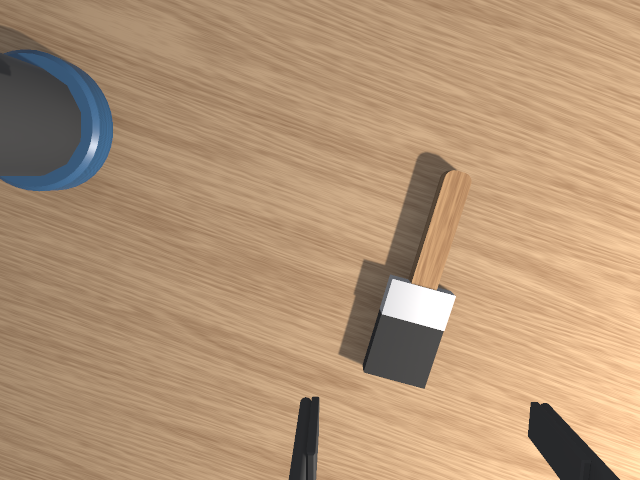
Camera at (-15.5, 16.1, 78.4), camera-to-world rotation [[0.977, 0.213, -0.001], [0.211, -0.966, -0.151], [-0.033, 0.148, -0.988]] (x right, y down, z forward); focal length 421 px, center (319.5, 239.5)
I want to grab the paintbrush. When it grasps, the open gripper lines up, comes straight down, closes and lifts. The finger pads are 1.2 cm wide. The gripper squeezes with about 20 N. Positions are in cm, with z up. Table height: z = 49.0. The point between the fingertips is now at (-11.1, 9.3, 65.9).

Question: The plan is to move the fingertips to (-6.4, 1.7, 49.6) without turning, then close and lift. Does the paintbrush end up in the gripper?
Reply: No.
